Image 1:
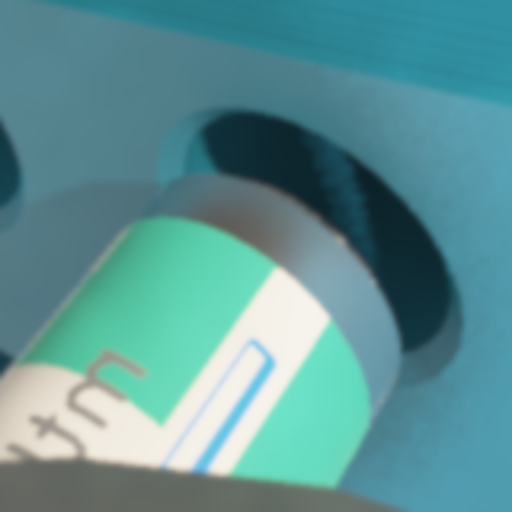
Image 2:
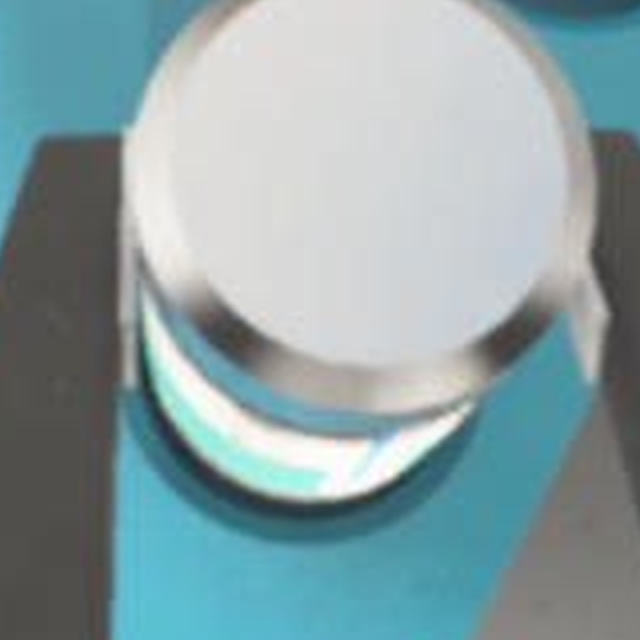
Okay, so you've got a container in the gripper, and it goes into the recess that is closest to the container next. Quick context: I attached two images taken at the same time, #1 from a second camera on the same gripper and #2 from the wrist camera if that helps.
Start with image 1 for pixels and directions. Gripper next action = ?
It's lined up and straight, so guide it straight in.
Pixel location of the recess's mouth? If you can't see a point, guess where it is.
(299, 248)
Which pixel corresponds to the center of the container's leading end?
(277, 275)
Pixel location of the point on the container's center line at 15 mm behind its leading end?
(191, 397)
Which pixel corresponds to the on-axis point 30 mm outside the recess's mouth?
(118, 503)
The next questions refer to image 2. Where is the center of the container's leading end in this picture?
(304, 333)
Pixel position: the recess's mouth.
(299, 342)
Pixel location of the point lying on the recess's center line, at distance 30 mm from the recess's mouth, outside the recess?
(325, 266)
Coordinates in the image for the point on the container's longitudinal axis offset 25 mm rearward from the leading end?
(327, 270)
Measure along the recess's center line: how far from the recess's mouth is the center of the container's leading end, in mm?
4 mm
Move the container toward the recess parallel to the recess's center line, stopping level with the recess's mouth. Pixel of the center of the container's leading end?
(301, 342)
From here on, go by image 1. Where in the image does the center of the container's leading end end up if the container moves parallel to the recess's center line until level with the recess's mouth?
(297, 247)
